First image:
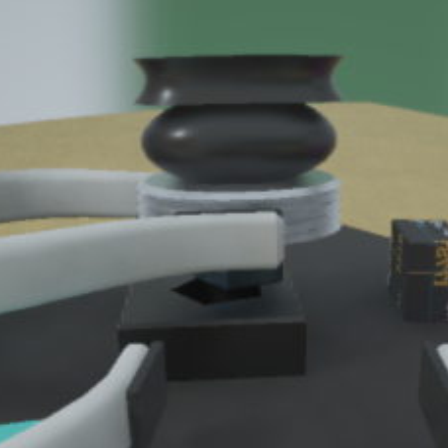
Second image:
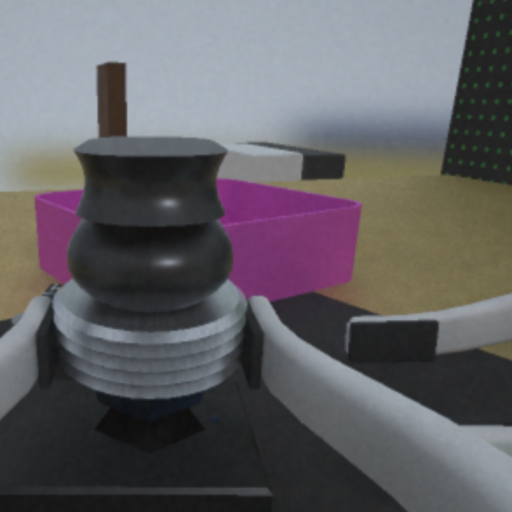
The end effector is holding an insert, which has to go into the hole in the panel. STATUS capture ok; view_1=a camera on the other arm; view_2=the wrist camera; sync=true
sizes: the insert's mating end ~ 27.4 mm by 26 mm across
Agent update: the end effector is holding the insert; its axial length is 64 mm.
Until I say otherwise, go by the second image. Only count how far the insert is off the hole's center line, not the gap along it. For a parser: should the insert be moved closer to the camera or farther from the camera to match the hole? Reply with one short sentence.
It should be moved closer to the camera.

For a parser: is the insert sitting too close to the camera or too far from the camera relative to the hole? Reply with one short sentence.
It is too far from the camera.
